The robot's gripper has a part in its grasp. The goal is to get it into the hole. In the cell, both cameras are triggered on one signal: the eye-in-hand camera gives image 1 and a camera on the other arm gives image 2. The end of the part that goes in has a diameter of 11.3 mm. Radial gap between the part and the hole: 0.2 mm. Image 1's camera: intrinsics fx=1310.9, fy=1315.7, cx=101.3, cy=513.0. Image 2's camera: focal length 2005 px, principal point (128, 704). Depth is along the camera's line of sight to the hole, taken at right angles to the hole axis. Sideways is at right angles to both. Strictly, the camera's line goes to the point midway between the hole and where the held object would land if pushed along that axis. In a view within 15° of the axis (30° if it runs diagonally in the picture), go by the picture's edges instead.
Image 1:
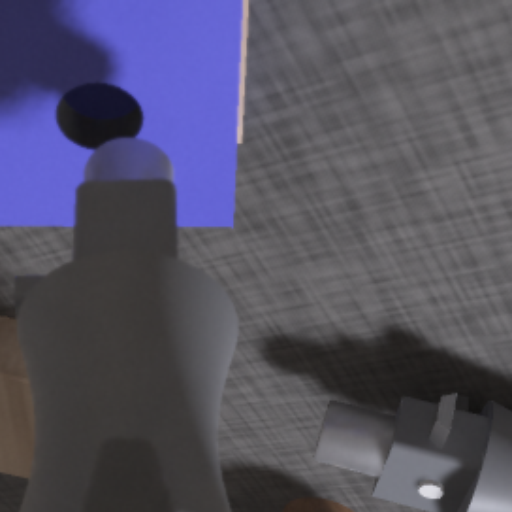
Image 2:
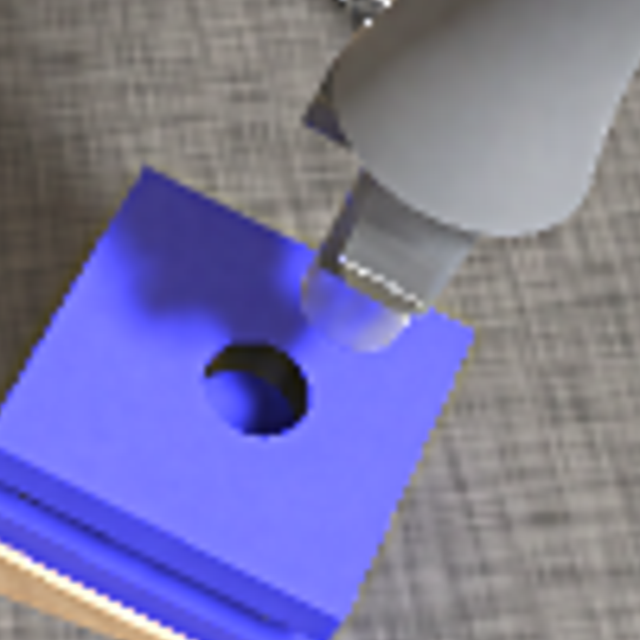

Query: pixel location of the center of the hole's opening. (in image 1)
(99, 117)
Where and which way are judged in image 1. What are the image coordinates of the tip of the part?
(128, 172)
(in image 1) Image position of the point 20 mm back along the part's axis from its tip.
(127, 287)
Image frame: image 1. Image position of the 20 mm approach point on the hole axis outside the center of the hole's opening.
(89, 230)
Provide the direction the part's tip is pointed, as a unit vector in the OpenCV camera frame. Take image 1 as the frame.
[0.02, -0.82, 0.58]
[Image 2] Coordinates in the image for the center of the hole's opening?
(257, 388)
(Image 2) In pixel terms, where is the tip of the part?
(350, 307)
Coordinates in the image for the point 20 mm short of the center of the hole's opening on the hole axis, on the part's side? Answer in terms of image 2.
(311, 277)
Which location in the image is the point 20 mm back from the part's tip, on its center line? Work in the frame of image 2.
(432, 175)
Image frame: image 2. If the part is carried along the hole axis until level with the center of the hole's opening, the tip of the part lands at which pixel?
(310, 382)
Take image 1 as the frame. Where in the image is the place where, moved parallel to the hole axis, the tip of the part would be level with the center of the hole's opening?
(134, 94)
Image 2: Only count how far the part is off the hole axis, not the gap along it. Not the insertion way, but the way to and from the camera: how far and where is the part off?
3.9 mm too far from the camera
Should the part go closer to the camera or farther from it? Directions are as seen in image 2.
Closer
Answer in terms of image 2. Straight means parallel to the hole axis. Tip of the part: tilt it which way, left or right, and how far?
2.5° to the right
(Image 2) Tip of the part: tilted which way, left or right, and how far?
2.5° to the left
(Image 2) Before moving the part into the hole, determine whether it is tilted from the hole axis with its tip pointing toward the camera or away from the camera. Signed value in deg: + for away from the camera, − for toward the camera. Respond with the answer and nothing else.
-4.6
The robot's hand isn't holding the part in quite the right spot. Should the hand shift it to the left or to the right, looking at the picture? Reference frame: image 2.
It should shift it to the left.
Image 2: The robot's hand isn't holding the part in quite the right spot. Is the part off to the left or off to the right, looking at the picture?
It's off to the right.
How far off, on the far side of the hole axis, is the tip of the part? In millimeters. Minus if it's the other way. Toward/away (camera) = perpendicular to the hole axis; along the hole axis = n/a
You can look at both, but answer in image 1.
-4.4
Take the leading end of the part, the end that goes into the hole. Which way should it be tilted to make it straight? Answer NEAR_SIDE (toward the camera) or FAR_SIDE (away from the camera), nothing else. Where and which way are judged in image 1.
NEAR_SIDE
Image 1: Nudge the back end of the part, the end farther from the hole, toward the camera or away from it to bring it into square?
Away from it
